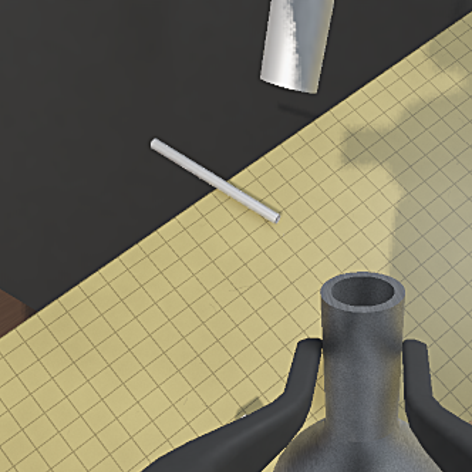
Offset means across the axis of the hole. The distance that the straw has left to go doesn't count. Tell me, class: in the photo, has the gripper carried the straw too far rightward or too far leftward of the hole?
It has carried it too far leftward.
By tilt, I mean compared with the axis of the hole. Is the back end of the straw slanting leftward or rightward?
It slants rightward.
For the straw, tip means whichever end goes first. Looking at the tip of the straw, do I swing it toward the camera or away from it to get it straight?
Away
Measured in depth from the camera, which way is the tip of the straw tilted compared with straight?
Toward the camera
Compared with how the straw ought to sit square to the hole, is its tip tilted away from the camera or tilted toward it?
Toward it
